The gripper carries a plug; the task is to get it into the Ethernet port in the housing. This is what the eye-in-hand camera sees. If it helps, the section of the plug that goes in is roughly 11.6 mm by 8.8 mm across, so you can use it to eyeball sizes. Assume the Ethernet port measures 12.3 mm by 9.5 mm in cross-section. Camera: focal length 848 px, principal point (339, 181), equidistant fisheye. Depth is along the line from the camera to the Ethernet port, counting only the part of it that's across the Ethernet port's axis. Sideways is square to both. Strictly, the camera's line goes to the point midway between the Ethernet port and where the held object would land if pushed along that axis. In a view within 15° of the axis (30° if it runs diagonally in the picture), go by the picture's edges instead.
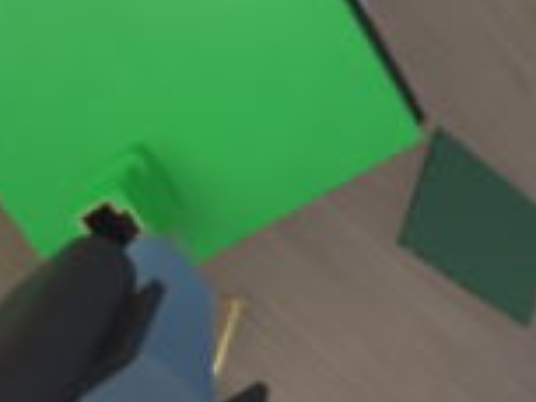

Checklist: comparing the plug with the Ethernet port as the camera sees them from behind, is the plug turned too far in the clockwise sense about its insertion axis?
No
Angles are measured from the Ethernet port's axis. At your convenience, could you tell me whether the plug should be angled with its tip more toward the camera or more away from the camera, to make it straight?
Toward
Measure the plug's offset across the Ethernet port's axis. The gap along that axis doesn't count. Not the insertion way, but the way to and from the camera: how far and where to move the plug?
6 mm farther from the camera
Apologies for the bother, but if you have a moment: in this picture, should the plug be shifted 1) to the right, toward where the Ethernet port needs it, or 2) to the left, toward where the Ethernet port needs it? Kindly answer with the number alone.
2
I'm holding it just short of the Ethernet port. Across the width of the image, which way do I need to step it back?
To the left.
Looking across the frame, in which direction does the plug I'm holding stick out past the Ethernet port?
To the right.
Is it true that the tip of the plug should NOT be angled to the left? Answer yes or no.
yes
